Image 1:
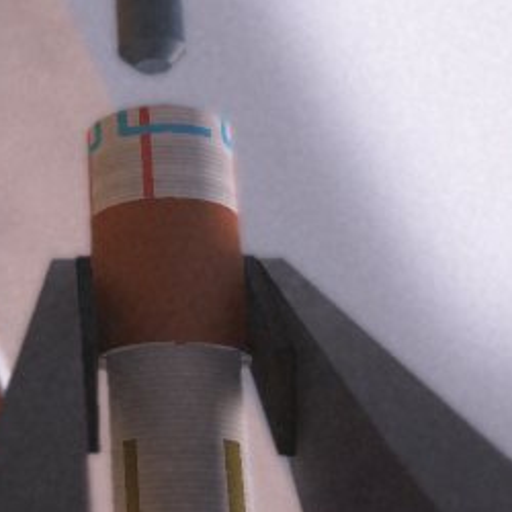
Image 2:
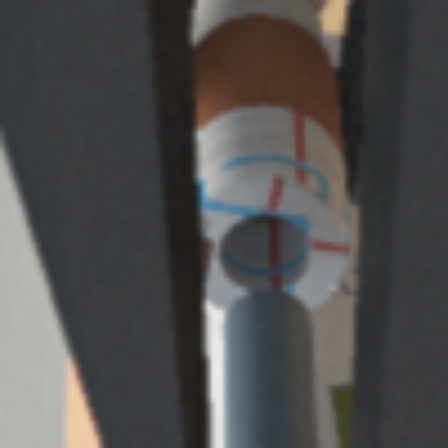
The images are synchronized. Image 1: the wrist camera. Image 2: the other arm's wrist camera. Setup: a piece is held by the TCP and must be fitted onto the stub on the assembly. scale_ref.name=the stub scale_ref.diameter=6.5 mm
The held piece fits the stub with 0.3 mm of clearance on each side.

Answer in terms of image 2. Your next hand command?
It's lined up and straight, so guide it straight on.
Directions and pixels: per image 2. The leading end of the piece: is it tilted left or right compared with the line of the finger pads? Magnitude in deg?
0.0 deg
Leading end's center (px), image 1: [157, 132]
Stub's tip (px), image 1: [153, 67]
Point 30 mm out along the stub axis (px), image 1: [174, 392]
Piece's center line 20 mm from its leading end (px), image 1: [172, 351]
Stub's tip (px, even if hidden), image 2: [267, 311]
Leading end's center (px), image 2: [264, 254]
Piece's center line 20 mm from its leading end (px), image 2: [258, 96]
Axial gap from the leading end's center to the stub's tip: 6.6 mm
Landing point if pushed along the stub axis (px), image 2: [267, 311]
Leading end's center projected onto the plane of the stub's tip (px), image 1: [153, 67]
